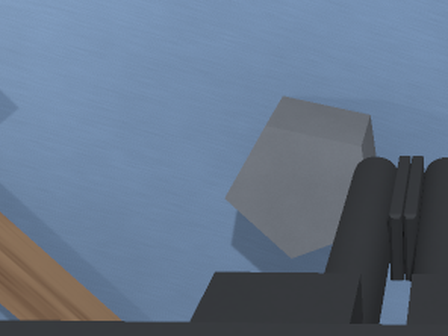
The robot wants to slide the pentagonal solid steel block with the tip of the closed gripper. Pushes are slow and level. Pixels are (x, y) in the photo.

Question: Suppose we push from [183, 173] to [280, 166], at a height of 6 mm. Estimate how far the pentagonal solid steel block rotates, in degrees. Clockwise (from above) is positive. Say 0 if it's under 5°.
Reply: 0
